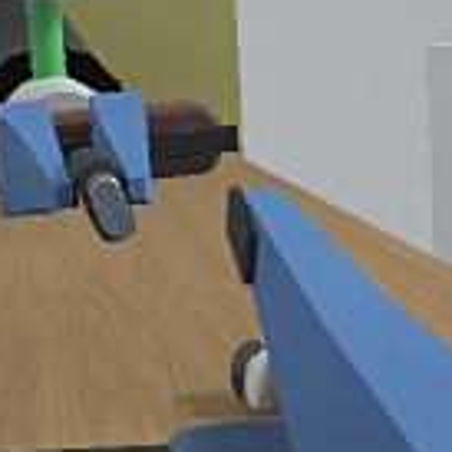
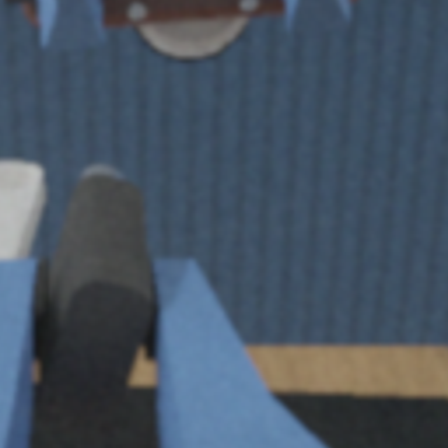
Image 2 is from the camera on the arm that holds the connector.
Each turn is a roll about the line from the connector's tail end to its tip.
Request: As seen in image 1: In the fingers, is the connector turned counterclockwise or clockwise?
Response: Counterclockwise
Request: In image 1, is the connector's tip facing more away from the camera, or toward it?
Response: Toward
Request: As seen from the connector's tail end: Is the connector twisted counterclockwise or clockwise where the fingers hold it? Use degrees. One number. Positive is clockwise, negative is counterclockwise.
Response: 16
